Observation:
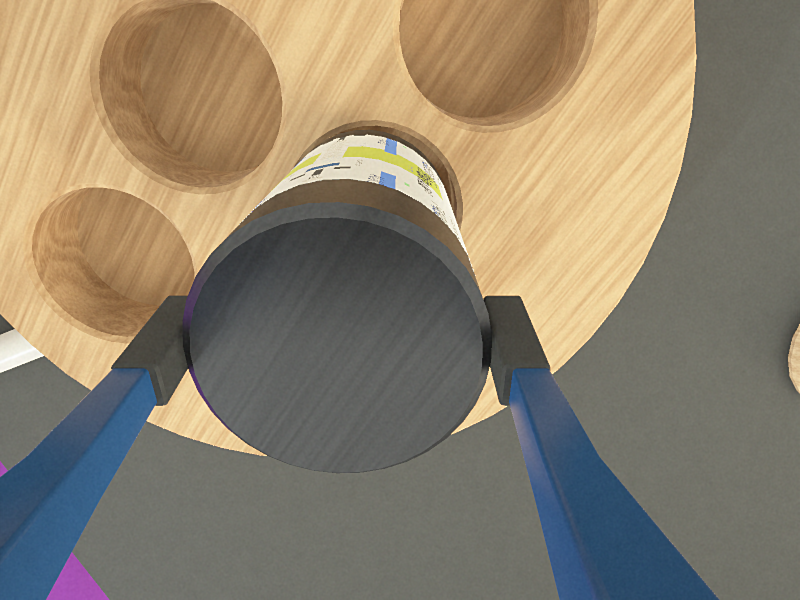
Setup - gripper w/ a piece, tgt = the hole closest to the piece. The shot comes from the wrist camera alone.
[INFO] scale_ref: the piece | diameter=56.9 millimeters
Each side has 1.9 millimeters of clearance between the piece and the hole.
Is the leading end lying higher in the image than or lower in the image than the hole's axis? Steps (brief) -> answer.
Leading end at x=367, y=212, hole at x=373, y=213
Gap along the axis ≈ 2.9 mm
Pushed straight in, it lands at x=368, y=210
Its miss has a component of 3.6 px toward the top of the picture
Scale that way ≈ 2.72 px/mm
Offset = 3.6 / 2.72 = 1.3 mm
Answer: Higher
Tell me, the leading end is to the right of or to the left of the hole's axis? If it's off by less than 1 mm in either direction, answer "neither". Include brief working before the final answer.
Leading end at x=367, y=212, hole at x=373, y=213
Gap along the axis ≈ 2.9 mm
Pushed straight in, it lands at x=368, y=210
Its miss has a component of 5.8 px to the left
Scale that way ≈ 2.76 px/mm
Offset = 5.8 / 2.76 = 2.1 mm
Answer: Left
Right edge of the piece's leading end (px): x=441, y=212
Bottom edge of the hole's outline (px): x=375, y=290
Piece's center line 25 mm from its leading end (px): x=363, y=233
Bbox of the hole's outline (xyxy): [290, 126, 457, 290]
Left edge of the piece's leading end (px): x=293, y=212
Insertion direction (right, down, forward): [0.00, -0.41, 0.91]
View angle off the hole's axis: 15°
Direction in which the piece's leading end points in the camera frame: [0.00, -0.42, 0.91]
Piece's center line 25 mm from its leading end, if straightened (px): x=363, y=232
